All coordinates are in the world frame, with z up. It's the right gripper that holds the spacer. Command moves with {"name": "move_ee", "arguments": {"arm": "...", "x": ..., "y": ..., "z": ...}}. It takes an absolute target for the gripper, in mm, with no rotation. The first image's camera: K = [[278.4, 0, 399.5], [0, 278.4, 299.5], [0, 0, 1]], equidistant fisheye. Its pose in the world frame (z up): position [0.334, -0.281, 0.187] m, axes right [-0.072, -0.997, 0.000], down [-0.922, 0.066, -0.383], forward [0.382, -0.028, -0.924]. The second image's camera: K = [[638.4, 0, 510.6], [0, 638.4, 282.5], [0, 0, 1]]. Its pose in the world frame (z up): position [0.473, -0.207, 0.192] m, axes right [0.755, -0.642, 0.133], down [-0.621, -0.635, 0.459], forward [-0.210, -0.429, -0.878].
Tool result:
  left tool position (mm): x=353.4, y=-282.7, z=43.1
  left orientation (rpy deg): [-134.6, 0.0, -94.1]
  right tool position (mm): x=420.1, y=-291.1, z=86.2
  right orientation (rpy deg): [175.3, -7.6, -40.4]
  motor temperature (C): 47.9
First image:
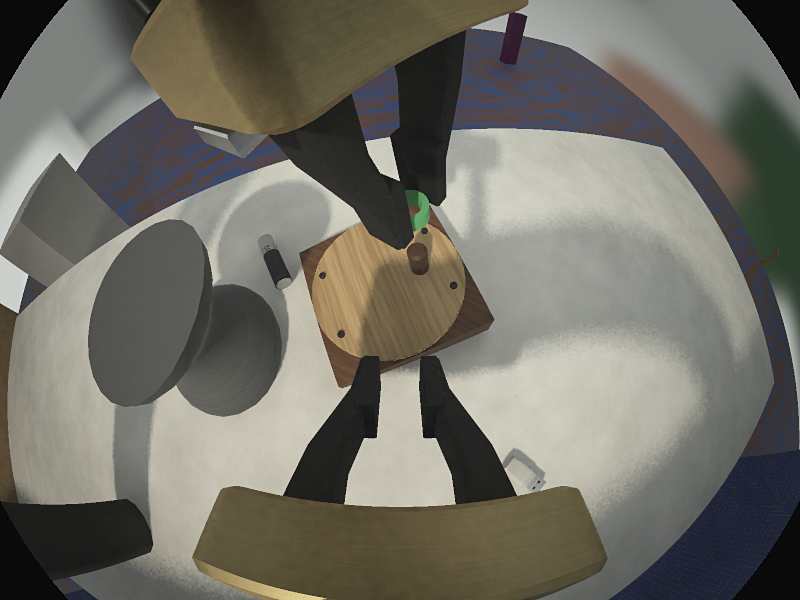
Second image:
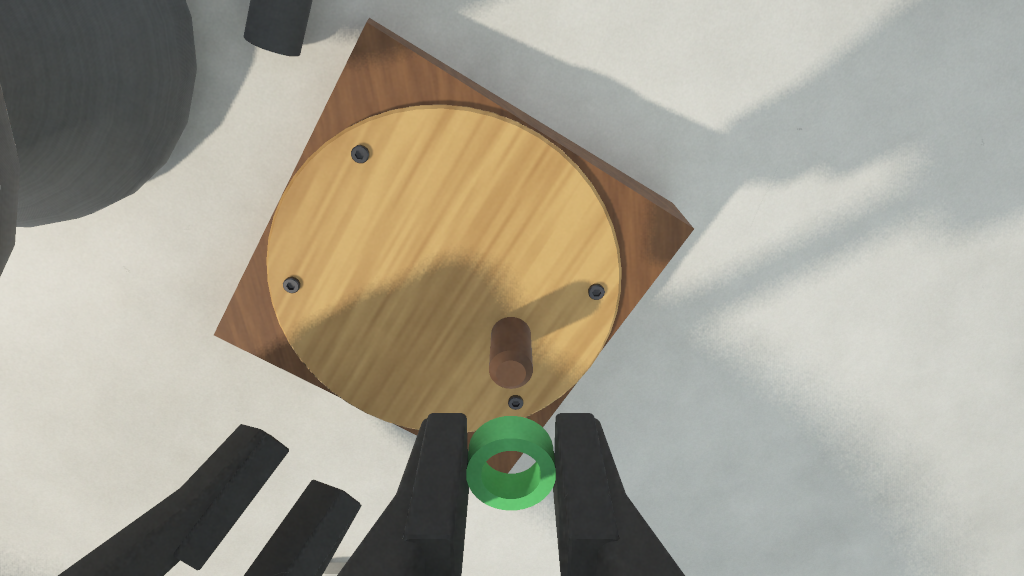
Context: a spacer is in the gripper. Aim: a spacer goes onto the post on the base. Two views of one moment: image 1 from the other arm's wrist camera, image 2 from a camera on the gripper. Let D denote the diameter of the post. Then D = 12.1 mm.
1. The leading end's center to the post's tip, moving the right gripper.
{"name": "move_ee", "arguments": {"arm": "right", "x": 421.7, "y": -296.0, "z": 53.5}}
